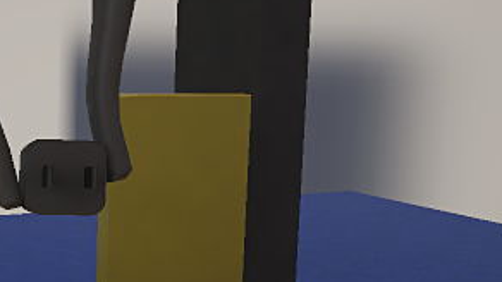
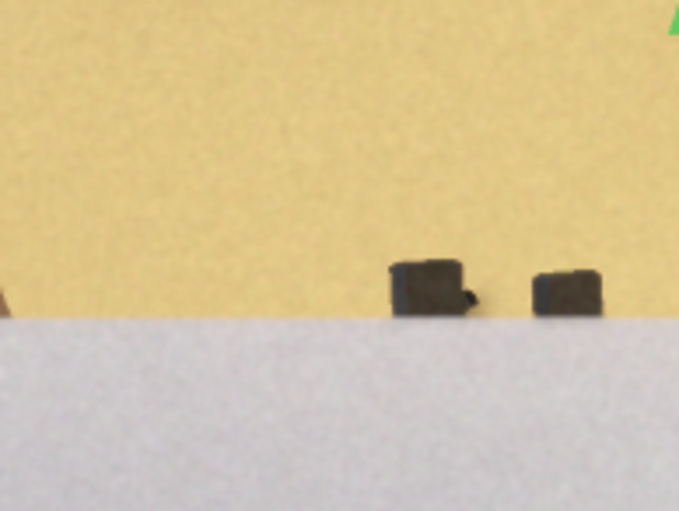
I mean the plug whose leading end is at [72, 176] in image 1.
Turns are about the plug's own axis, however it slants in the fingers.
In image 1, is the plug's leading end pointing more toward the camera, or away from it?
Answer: toward
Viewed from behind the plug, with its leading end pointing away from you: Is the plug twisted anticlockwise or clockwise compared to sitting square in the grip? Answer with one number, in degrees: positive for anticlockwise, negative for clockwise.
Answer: 16
